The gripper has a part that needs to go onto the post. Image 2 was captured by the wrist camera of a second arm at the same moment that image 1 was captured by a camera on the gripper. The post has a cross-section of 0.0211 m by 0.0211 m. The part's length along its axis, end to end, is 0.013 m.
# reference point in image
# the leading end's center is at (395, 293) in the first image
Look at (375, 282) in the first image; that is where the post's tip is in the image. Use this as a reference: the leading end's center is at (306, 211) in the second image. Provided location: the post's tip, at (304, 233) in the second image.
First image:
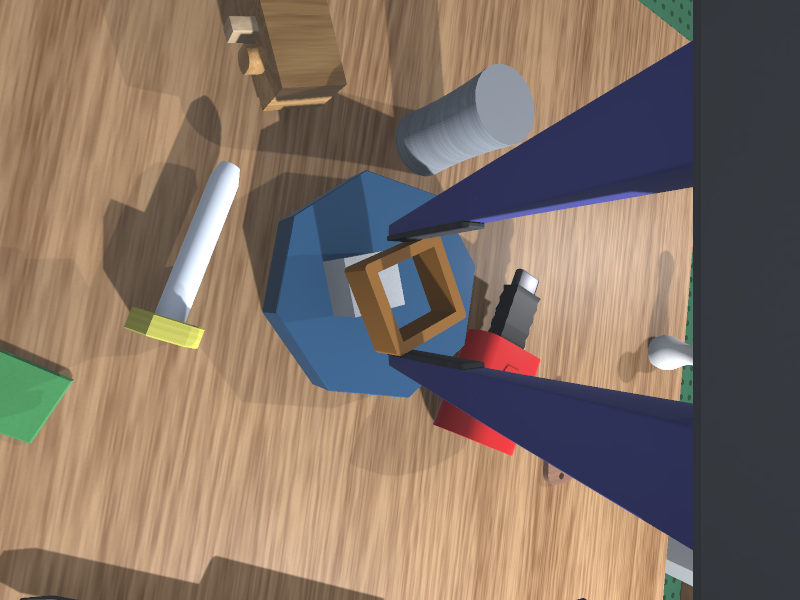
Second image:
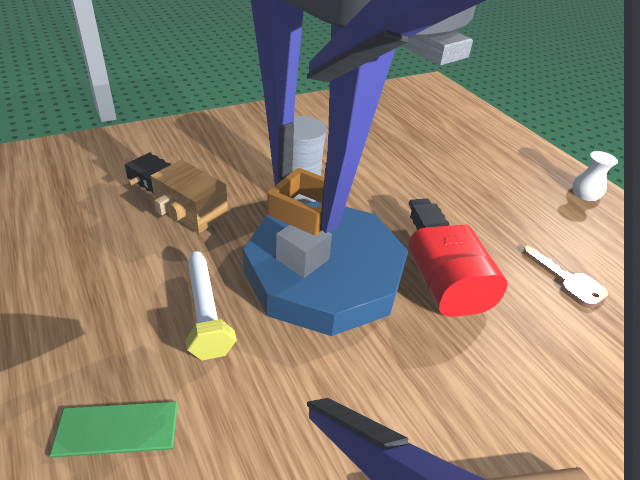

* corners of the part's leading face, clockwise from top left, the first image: (342, 268), (414, 237), (441, 315), (375, 353)
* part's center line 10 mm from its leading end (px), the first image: (413, 293)
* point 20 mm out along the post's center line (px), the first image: (405, 280)
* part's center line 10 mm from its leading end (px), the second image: (307, 194)
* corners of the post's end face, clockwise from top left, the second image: (276, 233), (303, 216), (332, 233), (305, 252)
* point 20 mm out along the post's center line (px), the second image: (306, 204)
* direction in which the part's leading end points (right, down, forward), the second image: [-0.09, 0.77, 0.64]
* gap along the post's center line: 19.5 mm
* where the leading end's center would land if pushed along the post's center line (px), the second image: (304, 240)
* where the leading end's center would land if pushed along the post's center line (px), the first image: (367, 294)

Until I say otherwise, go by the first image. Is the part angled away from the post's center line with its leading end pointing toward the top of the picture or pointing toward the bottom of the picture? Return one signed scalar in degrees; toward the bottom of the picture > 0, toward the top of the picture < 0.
+0.6

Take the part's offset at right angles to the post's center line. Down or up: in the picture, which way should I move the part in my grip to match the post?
up

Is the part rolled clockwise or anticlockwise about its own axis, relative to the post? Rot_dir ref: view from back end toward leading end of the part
anticlockwise

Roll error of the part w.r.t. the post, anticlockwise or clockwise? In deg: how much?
anticlockwise, 11.0°

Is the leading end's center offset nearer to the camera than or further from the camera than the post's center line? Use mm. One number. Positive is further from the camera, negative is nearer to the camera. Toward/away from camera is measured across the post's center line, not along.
-3.5

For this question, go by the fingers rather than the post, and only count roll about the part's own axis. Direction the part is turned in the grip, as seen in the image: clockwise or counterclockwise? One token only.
counterclockwise

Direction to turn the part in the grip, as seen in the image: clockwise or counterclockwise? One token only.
clockwise

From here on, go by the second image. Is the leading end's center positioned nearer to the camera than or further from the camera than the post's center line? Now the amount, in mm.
nearer, 5.4 mm

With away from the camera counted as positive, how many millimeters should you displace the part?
5.4 mm
